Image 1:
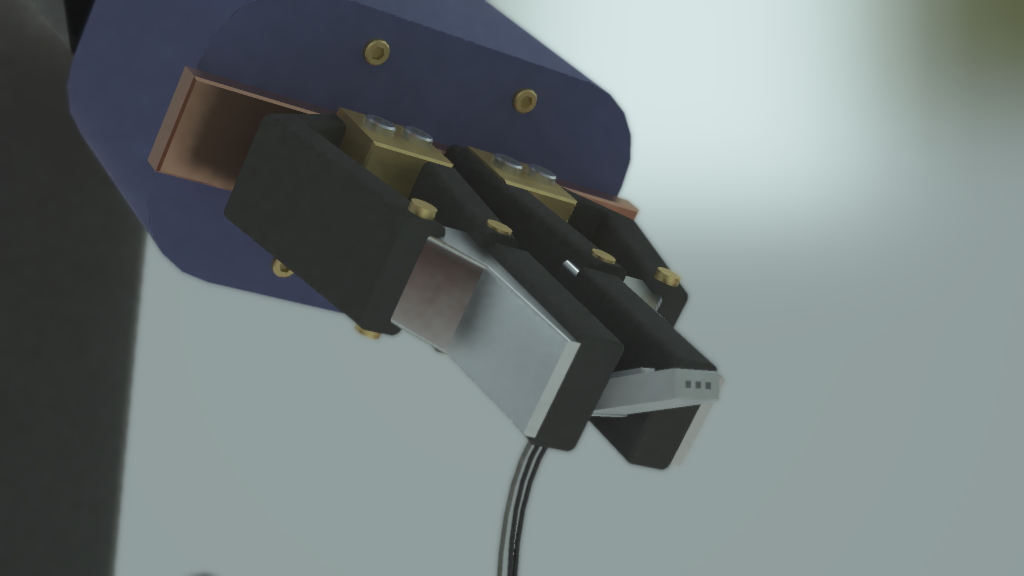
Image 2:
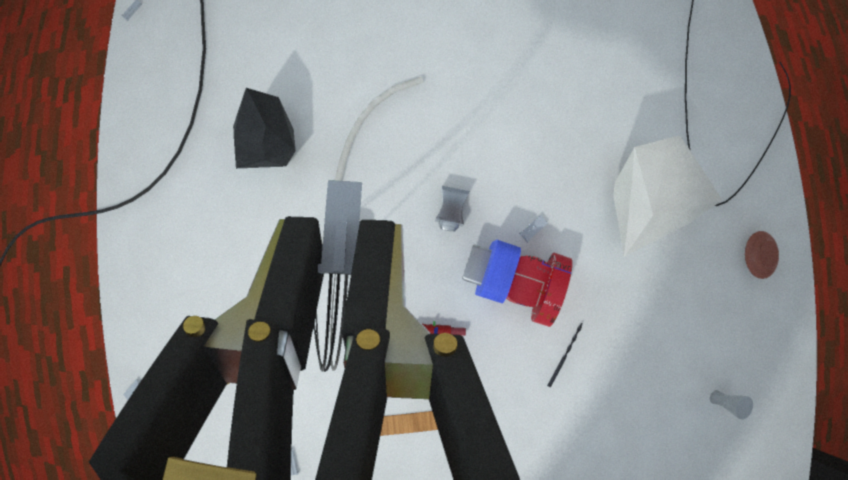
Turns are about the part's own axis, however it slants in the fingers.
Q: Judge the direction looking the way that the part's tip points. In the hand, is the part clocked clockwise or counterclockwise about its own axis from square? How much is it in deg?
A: clockwise, 7°
